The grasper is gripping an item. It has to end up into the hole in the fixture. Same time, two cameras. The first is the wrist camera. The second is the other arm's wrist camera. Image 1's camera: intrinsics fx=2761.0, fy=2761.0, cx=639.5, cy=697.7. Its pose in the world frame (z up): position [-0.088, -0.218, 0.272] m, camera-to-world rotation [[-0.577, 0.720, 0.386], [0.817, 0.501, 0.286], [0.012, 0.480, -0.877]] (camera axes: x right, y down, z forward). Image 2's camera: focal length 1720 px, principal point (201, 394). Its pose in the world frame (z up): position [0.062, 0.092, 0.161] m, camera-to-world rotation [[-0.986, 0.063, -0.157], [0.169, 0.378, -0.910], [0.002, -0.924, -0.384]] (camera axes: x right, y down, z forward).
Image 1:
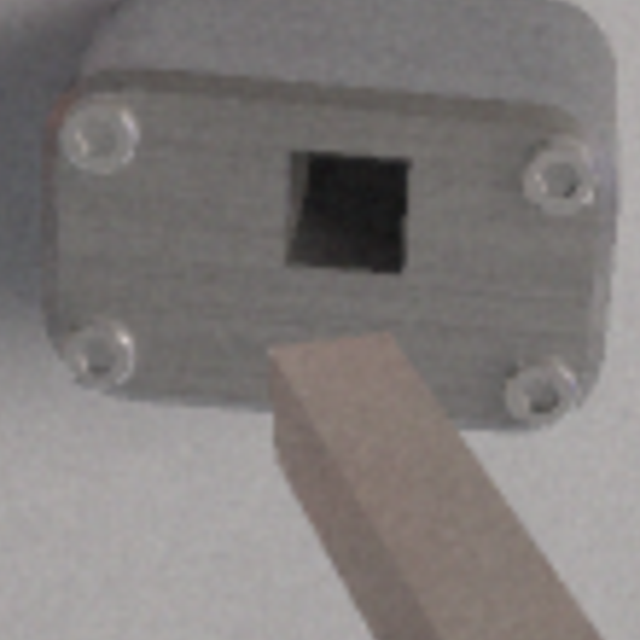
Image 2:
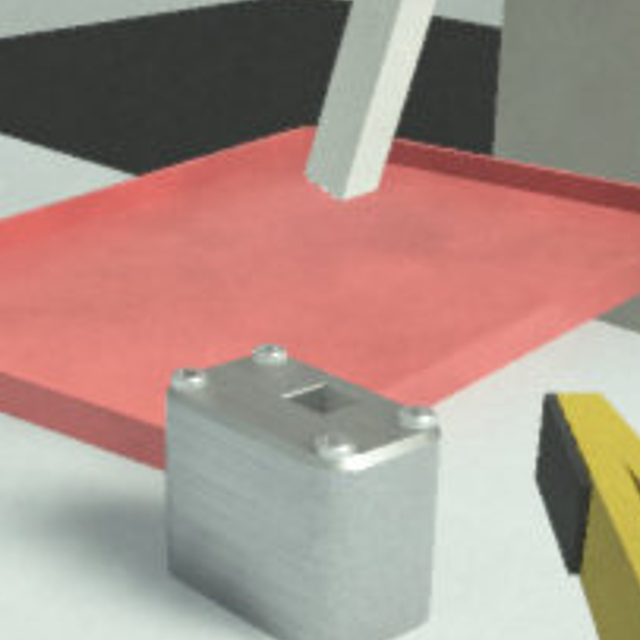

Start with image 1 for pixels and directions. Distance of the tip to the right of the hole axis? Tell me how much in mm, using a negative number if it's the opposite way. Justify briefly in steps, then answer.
Tip at (330, 393), hole at (346, 214)
Gap along the axis ≈ 40.9 mm
Pushed straight in, it lands at (370, 215)
Its miss has a component of 23.9 px to the right
Scale that way ≈ 11.48 px/mm
Offset = 23.9 / 11.48 = 2.1 mm
So: 2.1
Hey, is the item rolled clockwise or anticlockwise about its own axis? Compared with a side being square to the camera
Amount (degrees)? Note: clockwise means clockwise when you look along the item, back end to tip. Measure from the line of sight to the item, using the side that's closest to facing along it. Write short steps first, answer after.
Across its tip, its midline runs from (278, 400) to (381, 386)
Square to the camera, that would run from (284, 421) to (375, 366)
So it's rolled about 26° clockwise
So: 26° clockwise
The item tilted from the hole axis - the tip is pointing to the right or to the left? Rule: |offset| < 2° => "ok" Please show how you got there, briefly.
Tip at (330, 393)
30 mm back along its center line: (440, 571)
If it were straight, that would be at (290, 569)
The difference has a component of 146.6 px to the right
At about 15.28 px/mm, that's 146.6 / 15.28 = 9.6 mm
Its back end leans asin(9.6 / 30) = 19° that way, so its tip points to the left
So: Left
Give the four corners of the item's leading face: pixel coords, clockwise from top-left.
(275, 351), (379, 337), (383, 434), (281, 448)
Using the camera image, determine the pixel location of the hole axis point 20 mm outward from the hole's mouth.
(326, 294)
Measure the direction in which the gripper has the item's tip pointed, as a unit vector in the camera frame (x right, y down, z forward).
[-0.33, -0.48, 0.81]
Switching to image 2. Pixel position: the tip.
(339, 185)
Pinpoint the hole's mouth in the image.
(323, 398)
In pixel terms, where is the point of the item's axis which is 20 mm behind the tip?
(369, 83)
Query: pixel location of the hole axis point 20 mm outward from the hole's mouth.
(327, 295)
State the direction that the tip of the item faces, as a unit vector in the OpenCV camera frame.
[-0.21, 0.78, 0.60]
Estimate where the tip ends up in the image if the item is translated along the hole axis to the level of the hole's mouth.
(332, 401)
